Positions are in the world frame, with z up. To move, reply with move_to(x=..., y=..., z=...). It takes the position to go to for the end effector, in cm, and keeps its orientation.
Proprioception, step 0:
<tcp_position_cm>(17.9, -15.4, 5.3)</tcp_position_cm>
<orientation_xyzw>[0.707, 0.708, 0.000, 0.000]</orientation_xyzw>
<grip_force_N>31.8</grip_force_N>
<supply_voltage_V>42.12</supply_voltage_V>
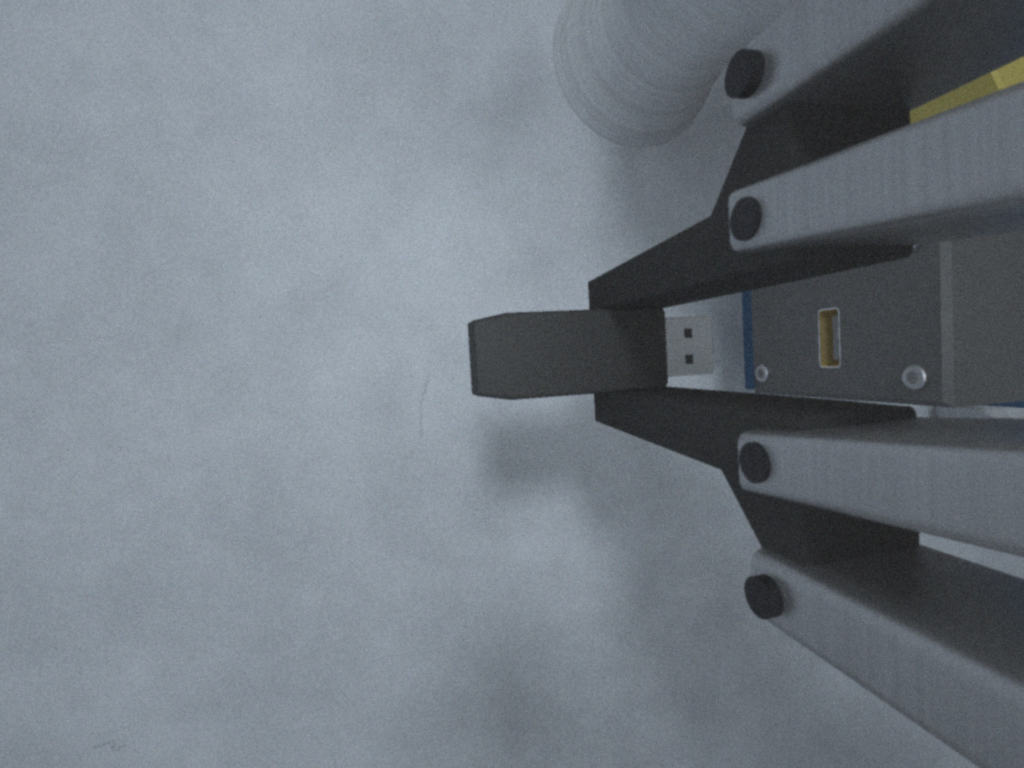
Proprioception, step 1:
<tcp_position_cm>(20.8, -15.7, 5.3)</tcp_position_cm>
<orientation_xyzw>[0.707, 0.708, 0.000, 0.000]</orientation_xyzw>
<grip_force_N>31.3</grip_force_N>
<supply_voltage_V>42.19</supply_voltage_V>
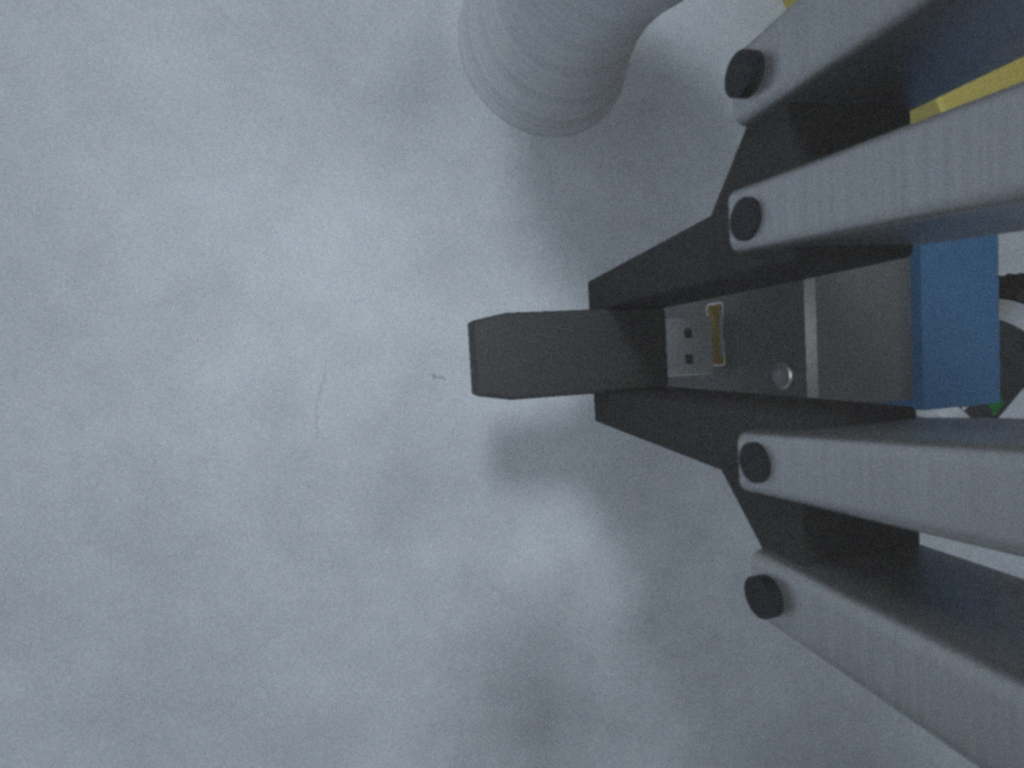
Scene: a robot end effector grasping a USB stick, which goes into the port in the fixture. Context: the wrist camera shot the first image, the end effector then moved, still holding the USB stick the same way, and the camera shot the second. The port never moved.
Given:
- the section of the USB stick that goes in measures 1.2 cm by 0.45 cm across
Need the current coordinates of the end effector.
(20.8, -15.7, 5.3)
